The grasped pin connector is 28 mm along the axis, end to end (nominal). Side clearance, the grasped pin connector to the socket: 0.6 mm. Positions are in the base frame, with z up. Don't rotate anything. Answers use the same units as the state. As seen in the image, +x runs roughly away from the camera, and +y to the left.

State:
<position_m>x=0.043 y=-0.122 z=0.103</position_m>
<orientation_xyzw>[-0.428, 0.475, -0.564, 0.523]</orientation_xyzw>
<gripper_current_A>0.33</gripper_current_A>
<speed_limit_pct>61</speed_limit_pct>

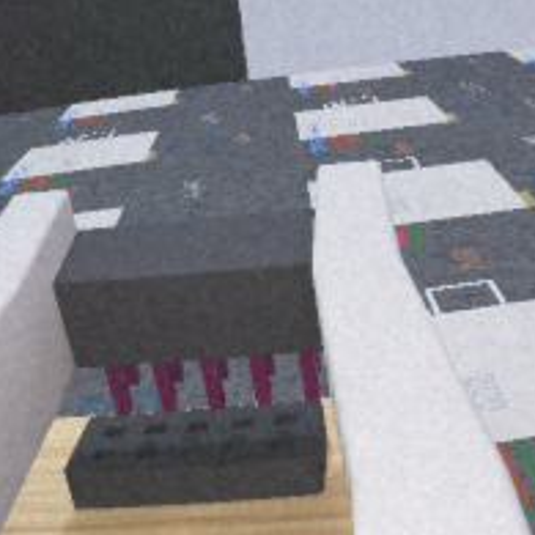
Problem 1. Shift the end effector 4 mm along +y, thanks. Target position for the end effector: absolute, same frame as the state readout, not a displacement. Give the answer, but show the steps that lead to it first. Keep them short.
Now at x=0.043 y=-0.122 z=0.103
Move by x=0.000 y=0.004 z=0.000
x: 0.043 + 0.000 = 0.043
y: -0.122 + 0.004 = -0.118
z: 0.103 + 0.000 = 0.103
Final answer: x=0.043 y=-0.118 z=0.103
